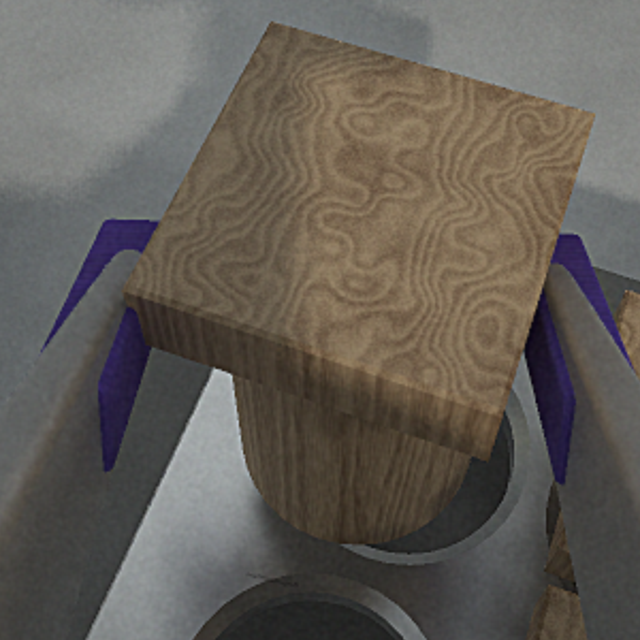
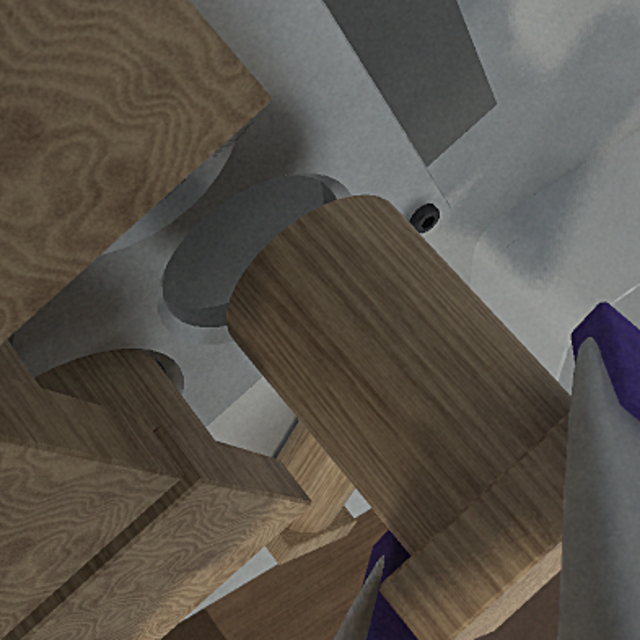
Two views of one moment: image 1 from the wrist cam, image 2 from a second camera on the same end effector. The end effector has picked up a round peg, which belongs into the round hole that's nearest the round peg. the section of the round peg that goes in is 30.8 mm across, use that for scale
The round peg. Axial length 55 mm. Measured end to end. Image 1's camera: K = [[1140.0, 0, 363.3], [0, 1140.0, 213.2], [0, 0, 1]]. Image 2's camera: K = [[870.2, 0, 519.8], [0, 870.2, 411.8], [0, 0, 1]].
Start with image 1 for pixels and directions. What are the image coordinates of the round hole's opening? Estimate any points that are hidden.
(406, 439)
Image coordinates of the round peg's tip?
(357, 430)
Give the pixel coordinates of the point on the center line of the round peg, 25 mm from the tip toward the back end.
(363, 342)
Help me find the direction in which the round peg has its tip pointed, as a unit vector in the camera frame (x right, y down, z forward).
[-0.03, 0.56, 0.83]
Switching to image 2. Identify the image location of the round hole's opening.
(263, 264)
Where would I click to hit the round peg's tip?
(317, 276)
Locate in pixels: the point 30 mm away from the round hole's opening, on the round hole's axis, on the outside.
(376, 400)
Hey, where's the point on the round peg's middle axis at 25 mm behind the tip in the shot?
(423, 396)
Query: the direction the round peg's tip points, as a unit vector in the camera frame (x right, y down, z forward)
[-0.65, -0.72, 0.23]
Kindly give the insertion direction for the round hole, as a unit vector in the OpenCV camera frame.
[-0.64, -0.72, 0.26]
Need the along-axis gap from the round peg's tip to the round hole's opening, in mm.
11.3
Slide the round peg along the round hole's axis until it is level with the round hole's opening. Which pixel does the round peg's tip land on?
(274, 225)
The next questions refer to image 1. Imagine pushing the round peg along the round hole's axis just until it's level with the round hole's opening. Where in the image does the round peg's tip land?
(355, 460)
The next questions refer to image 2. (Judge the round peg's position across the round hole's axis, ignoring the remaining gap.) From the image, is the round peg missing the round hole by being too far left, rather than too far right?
No
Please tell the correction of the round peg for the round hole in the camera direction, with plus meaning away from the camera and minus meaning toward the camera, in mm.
+6.2 mm
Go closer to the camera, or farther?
Farther.
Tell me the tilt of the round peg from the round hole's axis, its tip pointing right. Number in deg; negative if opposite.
-1
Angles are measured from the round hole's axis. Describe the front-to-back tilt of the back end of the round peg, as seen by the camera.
Leaning away from the camera
